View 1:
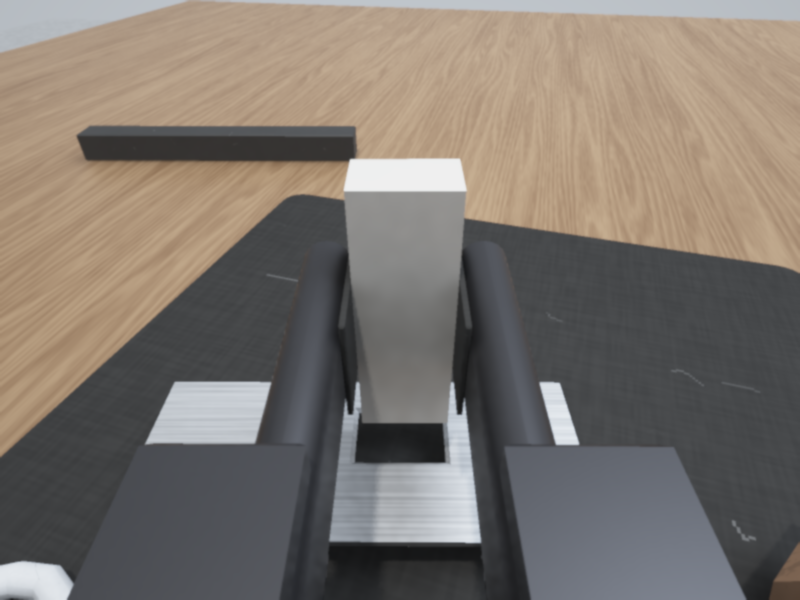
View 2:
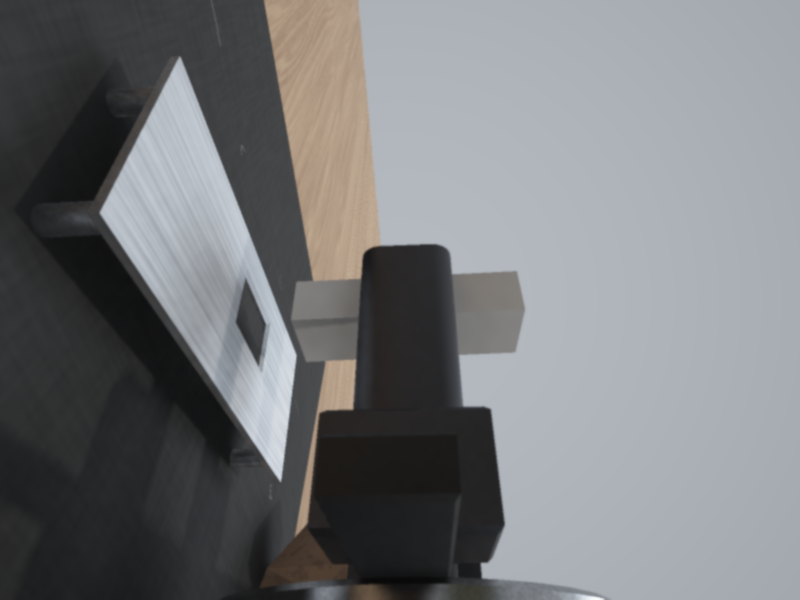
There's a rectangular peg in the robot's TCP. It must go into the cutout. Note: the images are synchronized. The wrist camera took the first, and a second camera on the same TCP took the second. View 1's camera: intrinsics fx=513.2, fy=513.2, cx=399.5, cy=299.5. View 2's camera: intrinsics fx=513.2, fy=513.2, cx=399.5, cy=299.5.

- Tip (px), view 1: (404, 401)
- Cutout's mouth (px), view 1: (400, 434)
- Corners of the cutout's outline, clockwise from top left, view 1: (358, 410), (442, 410), (446, 460), (354, 460)
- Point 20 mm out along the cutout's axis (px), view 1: (399, 377)
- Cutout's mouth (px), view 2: (254, 322)
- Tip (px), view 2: (301, 322)
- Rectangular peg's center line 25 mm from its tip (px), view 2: (397, 318)
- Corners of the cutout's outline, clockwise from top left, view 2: (247, 274), (269, 323), (261, 368), (237, 321)
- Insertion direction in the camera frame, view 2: [-1.00, 0.05, 0.03]
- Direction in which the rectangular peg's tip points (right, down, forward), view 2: [-1.00, 0.05, 0.03]
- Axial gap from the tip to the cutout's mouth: 11.9 mm
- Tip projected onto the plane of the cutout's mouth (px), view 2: (256, 325)
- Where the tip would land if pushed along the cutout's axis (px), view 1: (404, 434)
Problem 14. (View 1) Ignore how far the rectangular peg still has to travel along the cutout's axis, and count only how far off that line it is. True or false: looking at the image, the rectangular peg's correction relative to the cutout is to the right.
False
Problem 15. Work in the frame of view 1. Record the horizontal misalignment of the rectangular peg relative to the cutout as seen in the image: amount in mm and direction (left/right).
1.1 mm right
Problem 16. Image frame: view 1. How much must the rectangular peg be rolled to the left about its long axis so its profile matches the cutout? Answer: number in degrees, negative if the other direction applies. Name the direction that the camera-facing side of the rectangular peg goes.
0.0
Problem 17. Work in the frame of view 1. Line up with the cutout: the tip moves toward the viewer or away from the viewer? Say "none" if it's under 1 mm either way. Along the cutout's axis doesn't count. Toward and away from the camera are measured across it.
none
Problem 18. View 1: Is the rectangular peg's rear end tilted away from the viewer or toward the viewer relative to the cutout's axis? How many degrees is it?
0.2° toward
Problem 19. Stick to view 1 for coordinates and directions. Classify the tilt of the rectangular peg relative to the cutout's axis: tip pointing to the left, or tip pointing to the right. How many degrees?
0.0°
